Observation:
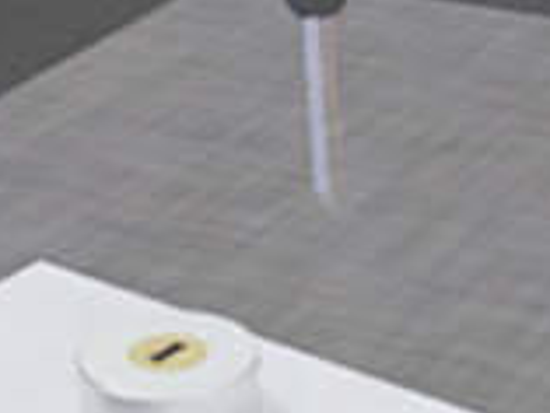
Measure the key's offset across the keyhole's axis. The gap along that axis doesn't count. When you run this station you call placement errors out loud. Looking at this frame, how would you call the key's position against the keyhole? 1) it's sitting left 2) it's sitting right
2
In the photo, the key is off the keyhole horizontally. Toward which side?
The right side
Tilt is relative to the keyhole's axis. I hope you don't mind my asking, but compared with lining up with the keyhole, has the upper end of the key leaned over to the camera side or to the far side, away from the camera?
Far side
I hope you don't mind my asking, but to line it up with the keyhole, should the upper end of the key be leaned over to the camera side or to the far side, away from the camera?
Camera side
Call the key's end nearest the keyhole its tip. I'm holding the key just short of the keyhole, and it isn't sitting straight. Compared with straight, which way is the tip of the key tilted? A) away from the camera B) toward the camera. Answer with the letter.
B
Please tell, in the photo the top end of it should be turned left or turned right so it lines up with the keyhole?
right
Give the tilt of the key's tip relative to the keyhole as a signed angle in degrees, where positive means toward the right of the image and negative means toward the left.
+2°
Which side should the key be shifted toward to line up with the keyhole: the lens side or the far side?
the lens side
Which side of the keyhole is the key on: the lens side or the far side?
the far side
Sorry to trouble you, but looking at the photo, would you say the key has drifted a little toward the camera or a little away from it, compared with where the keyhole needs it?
away
